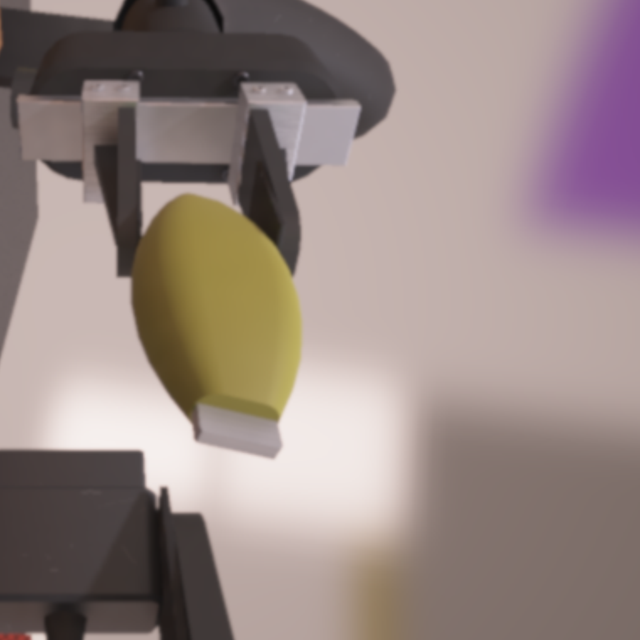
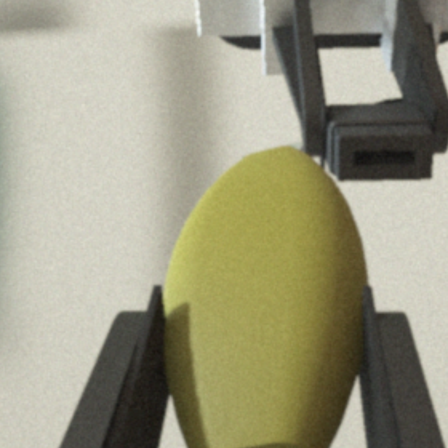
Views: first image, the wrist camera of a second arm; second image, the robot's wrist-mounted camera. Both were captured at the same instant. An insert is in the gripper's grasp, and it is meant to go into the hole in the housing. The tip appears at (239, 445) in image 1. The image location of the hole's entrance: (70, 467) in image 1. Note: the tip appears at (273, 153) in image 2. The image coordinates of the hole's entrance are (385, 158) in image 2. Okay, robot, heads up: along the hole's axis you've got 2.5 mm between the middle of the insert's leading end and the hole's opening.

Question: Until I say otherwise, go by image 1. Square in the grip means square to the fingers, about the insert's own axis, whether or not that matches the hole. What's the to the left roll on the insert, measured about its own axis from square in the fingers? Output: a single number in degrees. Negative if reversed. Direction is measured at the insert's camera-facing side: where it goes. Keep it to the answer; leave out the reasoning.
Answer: -15.6
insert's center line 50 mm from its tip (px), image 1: (209, 276)
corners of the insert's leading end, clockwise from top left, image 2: (243, 155), (299, 141), (302, 152), (247, 165)
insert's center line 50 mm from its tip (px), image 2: (265, 301)
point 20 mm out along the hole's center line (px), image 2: (402, 191)
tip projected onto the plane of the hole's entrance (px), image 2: (272, 150)
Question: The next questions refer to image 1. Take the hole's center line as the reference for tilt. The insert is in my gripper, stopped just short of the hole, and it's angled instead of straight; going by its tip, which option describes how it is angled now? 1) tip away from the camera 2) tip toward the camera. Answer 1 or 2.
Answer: 2
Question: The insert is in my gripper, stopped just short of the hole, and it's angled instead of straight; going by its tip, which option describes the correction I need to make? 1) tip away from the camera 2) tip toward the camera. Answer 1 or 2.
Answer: 1
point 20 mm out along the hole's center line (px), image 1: (74, 371)
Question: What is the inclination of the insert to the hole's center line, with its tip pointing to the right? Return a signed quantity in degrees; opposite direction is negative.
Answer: -1.1
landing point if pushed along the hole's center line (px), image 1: (241, 459)
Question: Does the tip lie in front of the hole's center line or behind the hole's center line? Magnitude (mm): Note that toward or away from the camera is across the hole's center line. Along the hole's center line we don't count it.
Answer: 0 mm
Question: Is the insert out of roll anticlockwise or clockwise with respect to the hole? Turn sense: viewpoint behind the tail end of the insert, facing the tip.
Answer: anticlockwise
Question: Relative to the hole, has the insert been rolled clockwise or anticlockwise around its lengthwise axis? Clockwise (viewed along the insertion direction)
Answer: anticlockwise
